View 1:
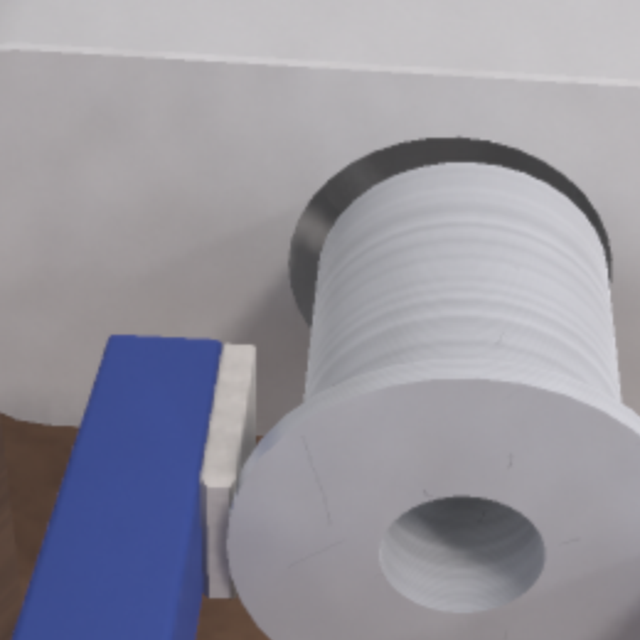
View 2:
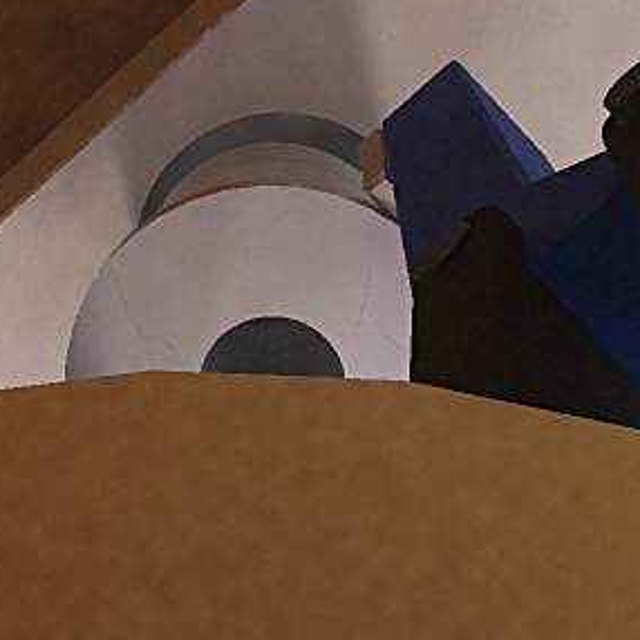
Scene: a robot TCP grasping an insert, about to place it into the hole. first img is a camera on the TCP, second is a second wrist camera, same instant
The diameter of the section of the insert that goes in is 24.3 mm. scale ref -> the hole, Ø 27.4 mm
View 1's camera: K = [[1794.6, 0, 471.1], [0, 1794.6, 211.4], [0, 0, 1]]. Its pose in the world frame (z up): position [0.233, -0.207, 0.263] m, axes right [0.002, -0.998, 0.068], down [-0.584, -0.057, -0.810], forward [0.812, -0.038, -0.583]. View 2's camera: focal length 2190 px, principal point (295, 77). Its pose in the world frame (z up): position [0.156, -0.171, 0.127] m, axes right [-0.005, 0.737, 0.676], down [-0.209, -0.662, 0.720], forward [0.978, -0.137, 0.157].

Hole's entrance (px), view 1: (450, 272)
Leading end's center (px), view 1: (462, 282)
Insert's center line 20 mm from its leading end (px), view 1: (462, 447)
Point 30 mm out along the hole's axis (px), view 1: (445, 530)
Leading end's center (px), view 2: (275, 269)
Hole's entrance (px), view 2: (281, 254)
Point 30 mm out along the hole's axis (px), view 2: (281, 363)
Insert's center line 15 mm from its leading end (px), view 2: (273, 321)
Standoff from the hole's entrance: 2 mm
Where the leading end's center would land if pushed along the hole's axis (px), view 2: (275, 264)
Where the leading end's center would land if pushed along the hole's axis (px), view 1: (462, 270)

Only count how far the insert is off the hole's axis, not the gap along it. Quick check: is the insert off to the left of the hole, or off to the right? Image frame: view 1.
It's off to the right.

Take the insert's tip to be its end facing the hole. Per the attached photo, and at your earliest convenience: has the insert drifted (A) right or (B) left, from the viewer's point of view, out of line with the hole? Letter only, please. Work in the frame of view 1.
A

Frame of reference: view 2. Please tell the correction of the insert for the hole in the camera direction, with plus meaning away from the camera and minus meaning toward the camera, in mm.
-1 mm

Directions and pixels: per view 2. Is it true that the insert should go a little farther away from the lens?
No
